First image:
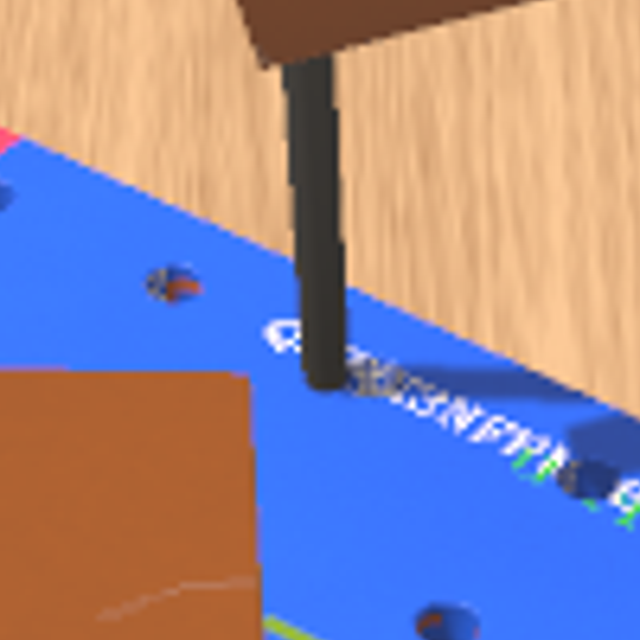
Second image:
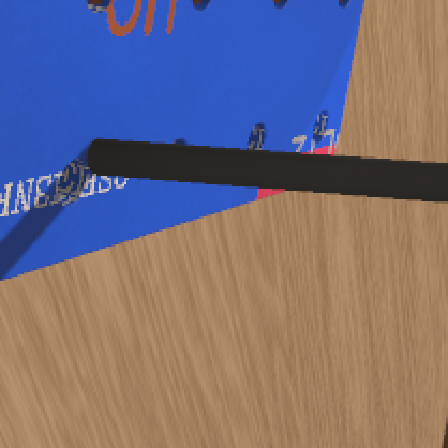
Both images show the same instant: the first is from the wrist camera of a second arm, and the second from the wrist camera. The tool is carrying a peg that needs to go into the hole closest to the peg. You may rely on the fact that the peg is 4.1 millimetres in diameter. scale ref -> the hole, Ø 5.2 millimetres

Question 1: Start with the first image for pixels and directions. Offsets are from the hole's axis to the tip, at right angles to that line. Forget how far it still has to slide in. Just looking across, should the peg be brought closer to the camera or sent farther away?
farther away

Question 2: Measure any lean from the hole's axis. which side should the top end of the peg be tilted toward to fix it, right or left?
right

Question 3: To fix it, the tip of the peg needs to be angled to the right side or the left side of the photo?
It needs to be angled to the left side.

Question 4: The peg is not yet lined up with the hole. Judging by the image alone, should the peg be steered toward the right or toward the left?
Toward the right

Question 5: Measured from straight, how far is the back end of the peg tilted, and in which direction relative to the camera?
10°, toward the camera
